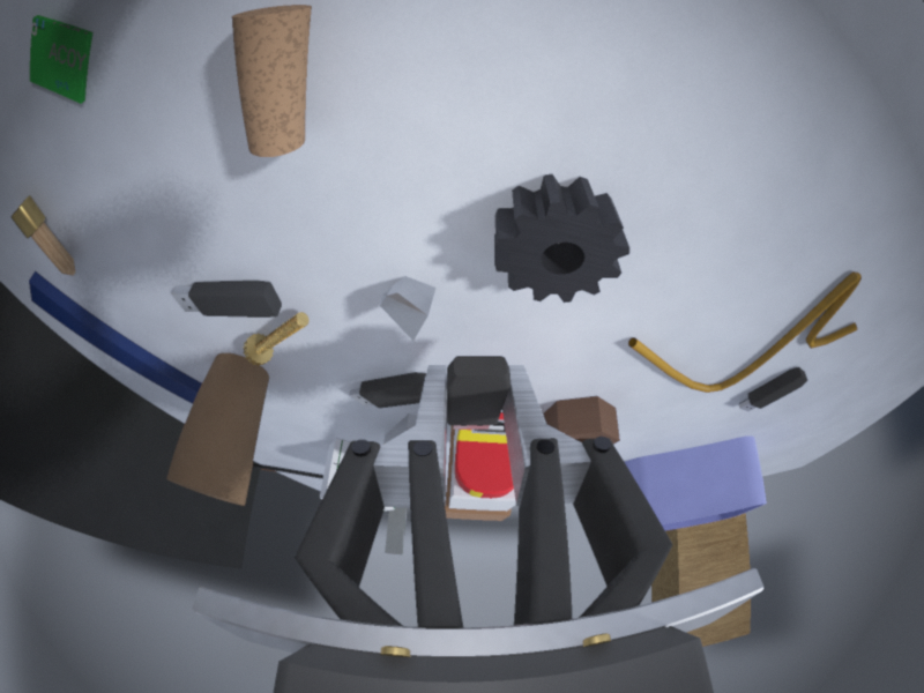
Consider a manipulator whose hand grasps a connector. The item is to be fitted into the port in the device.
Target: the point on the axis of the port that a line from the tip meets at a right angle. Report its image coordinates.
(493, 419)

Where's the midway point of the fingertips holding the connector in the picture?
(475, 387)

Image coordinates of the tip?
(471, 424)

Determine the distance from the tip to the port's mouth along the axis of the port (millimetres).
7.8

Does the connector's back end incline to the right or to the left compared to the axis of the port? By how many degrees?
1° left

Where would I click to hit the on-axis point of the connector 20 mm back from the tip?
(474, 404)

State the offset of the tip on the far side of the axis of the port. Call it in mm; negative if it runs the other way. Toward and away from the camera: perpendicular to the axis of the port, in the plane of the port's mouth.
-4.5

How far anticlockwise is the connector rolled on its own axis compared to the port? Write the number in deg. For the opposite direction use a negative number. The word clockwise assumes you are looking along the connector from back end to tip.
4

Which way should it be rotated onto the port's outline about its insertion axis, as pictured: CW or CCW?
CW

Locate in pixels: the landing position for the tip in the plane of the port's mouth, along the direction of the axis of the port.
(469, 430)

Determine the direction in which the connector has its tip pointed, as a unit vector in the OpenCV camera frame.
[-0.01, 0.53, 0.85]

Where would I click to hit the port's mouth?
(491, 426)

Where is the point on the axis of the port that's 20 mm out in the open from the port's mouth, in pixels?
(497, 408)
